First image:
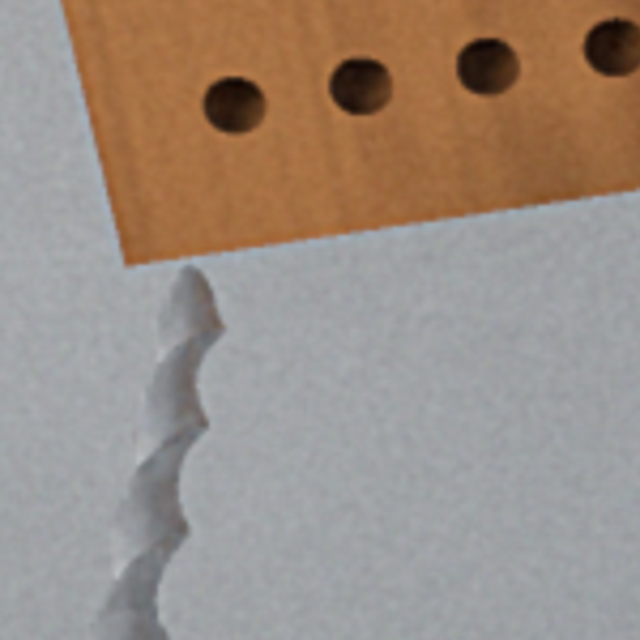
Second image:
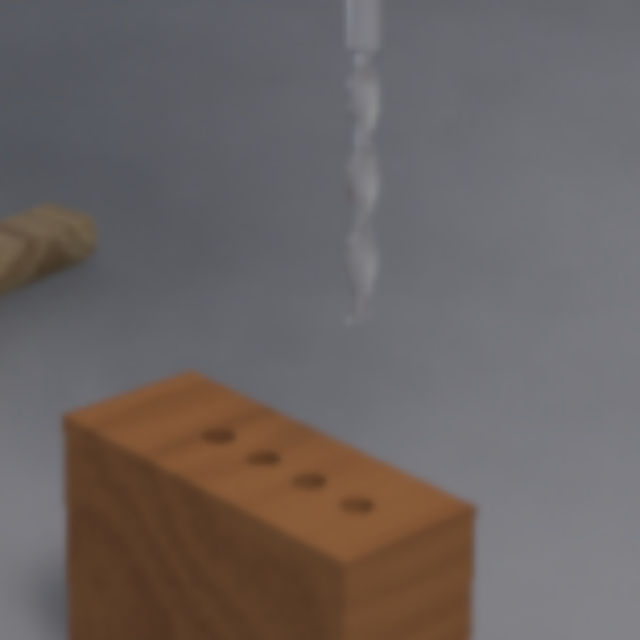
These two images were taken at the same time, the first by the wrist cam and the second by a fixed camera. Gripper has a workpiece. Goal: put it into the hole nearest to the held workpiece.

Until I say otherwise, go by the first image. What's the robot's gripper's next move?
It's lined up and straight, so guide it straight in.
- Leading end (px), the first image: [198, 293]
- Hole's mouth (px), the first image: [234, 105]
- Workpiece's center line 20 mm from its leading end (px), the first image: [156, 504]
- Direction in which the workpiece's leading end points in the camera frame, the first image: [0.00, -0.34, 0.94]
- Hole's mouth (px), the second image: [356, 505]
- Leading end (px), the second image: [359, 318]
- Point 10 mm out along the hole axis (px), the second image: [357, 424]
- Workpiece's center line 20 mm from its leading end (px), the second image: [362, 145]
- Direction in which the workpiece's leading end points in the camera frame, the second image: [-0.02, 0.94, 0.35]
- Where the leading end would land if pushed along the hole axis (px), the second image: [356, 505]
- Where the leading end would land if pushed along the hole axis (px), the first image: [234, 105]
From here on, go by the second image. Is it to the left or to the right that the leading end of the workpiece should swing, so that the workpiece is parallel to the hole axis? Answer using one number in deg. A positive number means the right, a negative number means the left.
0
